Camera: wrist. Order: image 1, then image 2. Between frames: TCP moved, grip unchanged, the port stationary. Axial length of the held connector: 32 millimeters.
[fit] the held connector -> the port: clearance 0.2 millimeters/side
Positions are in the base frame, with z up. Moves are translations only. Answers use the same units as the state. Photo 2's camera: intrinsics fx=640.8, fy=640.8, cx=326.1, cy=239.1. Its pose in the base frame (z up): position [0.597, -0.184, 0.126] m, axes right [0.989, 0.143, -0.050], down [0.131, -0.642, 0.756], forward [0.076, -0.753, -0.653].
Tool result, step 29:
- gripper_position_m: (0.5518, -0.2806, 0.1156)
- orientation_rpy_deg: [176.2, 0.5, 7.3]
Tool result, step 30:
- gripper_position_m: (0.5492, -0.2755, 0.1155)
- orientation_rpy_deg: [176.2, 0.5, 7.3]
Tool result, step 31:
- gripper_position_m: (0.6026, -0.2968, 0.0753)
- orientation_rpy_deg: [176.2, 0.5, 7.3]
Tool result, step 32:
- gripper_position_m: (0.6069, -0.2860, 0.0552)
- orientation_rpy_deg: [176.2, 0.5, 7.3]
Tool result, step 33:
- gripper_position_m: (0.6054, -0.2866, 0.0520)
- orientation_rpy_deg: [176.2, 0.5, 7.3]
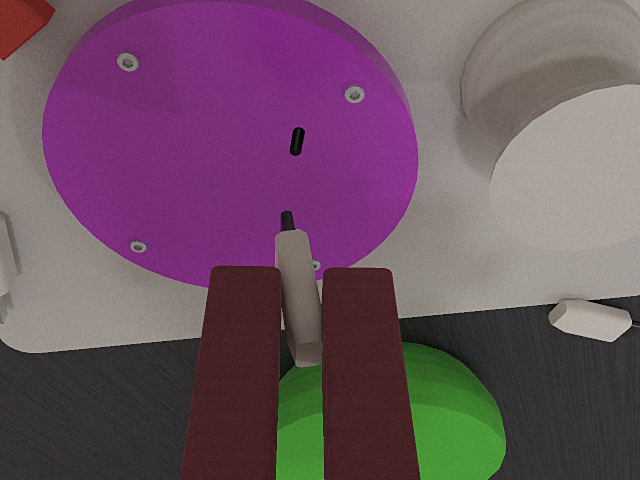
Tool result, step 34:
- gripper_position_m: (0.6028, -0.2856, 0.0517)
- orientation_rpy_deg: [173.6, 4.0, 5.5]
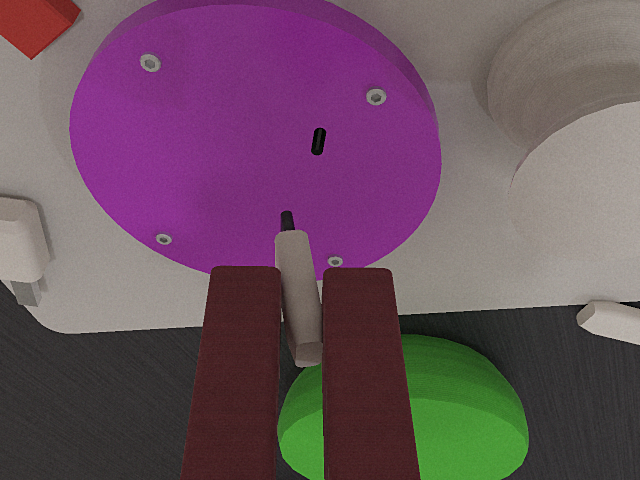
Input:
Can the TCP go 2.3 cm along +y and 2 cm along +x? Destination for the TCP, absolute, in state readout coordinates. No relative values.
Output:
(0.6228, -0.2626, 0.0517)
